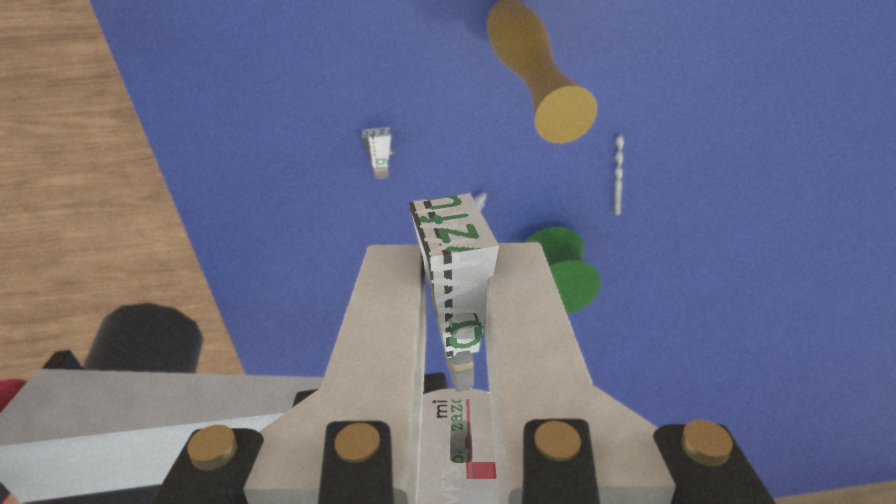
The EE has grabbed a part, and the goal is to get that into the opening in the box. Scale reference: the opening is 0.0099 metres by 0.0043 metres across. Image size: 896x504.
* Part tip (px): (459, 376)
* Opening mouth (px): (460, 440)
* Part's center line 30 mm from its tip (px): (451, 242)
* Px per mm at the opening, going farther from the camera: 4.3

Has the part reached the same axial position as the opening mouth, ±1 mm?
No
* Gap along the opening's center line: 12 mm
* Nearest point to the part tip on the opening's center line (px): (459, 397)
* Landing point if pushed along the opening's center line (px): (460, 418)

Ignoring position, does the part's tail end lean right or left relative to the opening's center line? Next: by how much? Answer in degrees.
Left, 1°

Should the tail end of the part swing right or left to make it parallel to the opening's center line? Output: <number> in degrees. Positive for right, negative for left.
1

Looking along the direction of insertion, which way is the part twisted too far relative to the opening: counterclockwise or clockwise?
counterclockwise

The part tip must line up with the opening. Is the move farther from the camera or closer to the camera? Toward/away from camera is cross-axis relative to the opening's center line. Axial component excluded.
Closer

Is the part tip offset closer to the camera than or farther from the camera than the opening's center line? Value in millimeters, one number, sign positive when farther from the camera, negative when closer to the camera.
5

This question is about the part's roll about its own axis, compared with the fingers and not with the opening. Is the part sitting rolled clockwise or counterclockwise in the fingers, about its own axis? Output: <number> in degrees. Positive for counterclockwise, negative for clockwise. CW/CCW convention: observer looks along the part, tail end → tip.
12

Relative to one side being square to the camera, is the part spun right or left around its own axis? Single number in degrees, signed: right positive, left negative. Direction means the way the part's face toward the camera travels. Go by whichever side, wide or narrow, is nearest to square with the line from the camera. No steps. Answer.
10
